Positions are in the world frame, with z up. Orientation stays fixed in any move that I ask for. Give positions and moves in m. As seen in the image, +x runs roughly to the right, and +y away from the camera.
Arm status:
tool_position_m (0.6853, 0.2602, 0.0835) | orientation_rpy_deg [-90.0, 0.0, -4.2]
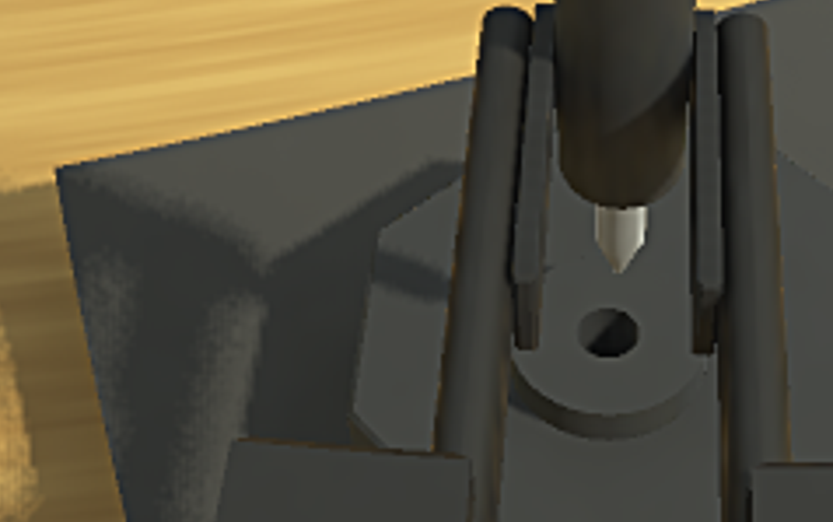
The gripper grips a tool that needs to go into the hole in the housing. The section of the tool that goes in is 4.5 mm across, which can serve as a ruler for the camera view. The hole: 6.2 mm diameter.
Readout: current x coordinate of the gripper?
0.6853
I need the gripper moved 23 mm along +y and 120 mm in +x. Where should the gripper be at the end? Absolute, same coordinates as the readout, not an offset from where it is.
(0.8053, 0.2832, 0.0835)
